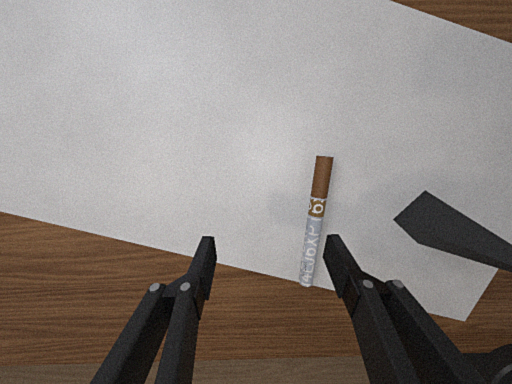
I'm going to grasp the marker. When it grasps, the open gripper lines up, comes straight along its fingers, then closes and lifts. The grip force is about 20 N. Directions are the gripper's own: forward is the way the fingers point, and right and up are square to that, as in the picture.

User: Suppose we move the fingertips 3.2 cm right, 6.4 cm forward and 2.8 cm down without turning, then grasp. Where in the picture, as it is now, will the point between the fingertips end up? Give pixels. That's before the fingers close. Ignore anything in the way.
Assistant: (296, 221)

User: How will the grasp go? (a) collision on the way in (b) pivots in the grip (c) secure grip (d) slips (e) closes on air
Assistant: c

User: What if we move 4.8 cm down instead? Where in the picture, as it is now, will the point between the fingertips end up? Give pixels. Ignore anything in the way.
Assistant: (268, 290)
